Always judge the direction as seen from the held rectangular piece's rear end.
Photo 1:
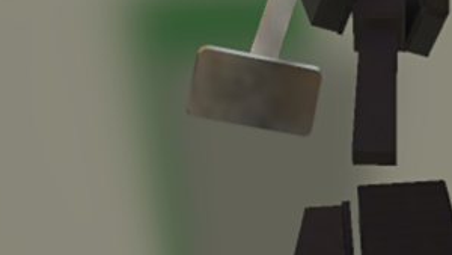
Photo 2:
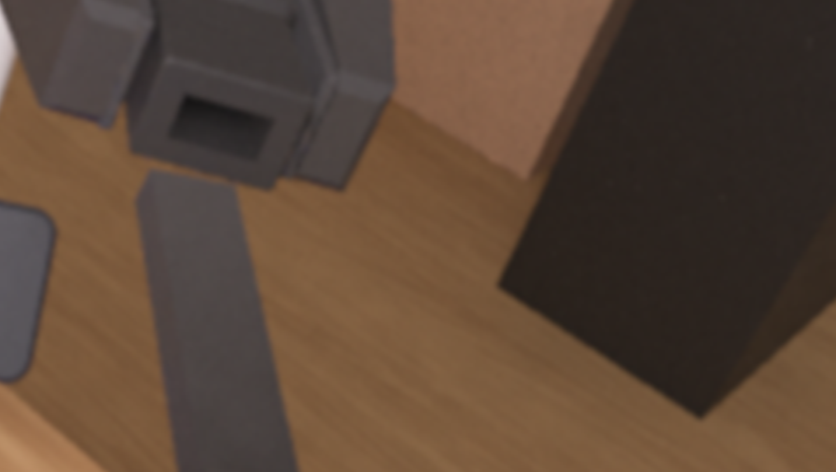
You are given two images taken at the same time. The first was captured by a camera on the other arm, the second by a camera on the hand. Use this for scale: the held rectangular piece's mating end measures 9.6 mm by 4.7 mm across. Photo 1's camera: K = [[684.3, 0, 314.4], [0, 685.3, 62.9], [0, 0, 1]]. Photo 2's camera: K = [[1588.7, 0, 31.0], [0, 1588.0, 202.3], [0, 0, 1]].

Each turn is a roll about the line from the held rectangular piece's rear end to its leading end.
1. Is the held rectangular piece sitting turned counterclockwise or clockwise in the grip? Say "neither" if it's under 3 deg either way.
Clockwise

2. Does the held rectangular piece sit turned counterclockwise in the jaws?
No
